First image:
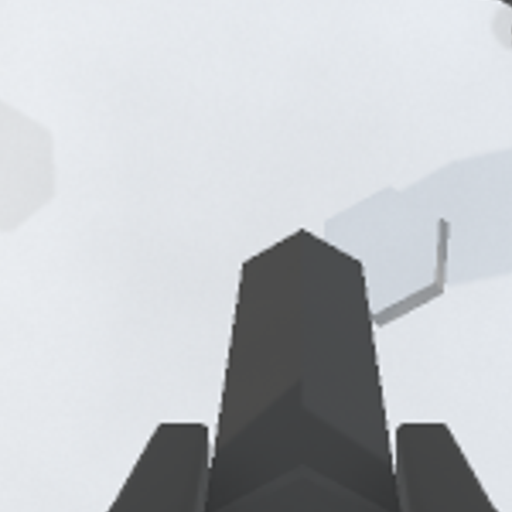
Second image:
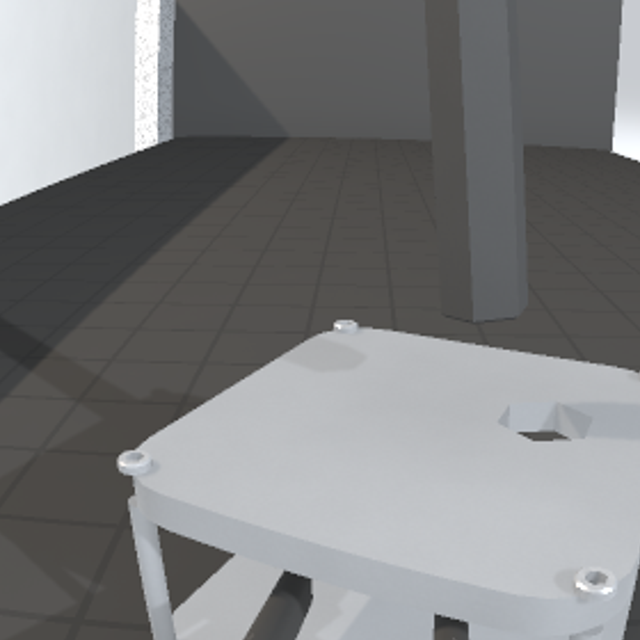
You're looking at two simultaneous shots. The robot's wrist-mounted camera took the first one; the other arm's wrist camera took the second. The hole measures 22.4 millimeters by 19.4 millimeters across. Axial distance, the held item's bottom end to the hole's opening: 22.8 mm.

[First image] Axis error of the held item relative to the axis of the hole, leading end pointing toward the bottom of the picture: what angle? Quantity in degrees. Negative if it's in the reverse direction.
0
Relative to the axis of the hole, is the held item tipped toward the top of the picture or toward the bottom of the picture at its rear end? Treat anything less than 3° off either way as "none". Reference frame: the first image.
none
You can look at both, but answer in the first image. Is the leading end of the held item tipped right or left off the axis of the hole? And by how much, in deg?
6° right
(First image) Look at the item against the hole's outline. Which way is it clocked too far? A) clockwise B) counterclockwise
B
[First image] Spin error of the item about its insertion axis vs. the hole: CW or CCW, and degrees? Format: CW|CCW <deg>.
CCW 2
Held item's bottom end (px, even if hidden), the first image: (302, 295)
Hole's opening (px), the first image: (385, 257)
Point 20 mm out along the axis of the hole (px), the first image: (406, 288)
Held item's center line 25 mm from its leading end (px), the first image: (302, 344)
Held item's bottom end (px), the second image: (485, 312)
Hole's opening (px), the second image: (546, 420)
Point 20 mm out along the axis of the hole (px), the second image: (554, 334)
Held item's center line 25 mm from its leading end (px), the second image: (480, 195)
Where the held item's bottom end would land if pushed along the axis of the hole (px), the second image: (478, 409)
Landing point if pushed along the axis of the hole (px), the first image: (286, 258)
